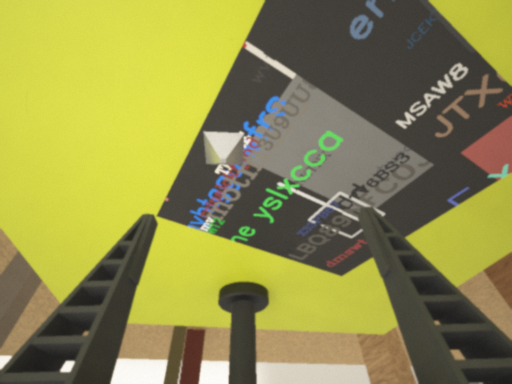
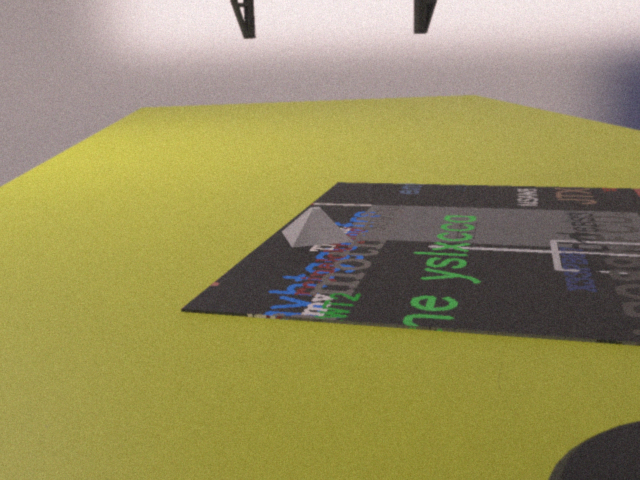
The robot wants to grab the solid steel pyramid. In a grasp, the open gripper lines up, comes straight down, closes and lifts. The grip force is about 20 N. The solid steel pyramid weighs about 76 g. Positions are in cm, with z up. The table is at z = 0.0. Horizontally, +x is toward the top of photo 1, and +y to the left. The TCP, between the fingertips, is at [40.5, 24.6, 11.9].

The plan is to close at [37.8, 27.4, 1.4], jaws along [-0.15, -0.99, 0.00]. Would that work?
No.
